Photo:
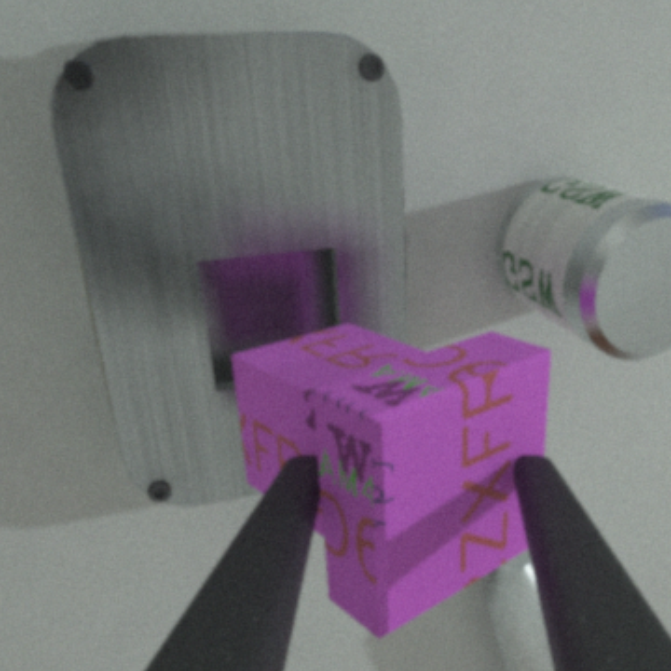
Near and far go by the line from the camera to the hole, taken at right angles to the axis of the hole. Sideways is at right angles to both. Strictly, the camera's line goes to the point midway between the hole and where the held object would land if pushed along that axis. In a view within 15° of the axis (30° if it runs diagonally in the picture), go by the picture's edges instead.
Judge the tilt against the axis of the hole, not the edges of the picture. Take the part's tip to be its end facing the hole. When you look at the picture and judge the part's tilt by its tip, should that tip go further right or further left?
The tip should go further right.
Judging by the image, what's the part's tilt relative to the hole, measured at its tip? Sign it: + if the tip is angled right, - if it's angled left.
-21°
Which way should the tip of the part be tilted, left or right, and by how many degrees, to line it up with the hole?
Right, 21 degrees
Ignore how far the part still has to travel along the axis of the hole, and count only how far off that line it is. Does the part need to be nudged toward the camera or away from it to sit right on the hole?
Toward it
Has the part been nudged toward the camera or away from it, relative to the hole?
Away from it
